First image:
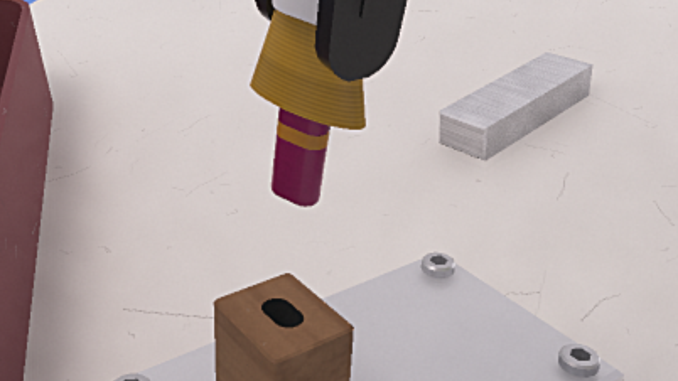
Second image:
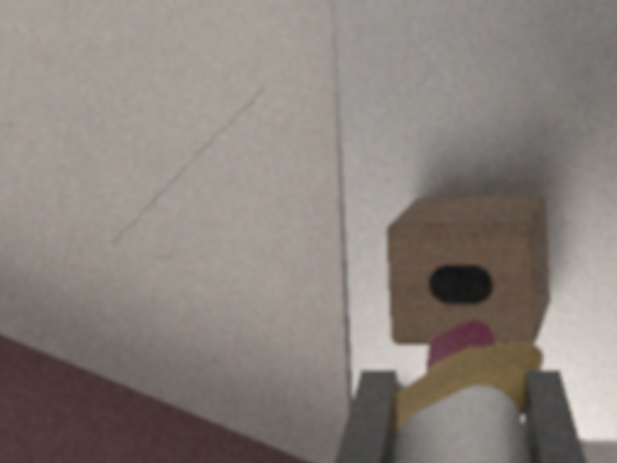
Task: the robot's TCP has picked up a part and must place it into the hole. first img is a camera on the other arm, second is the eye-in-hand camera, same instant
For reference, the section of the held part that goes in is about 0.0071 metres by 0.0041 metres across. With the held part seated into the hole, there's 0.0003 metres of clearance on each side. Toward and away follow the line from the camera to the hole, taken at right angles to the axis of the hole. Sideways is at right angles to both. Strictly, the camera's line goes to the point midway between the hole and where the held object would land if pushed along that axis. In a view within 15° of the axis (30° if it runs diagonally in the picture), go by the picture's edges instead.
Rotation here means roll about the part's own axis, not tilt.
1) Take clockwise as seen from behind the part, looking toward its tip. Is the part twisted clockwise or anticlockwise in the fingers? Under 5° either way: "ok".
anticlockwise
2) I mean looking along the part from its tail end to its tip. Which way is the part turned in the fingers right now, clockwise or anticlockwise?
anticlockwise
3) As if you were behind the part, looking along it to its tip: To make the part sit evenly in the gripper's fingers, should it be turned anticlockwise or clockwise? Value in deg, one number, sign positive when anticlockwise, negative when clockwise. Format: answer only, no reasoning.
-26
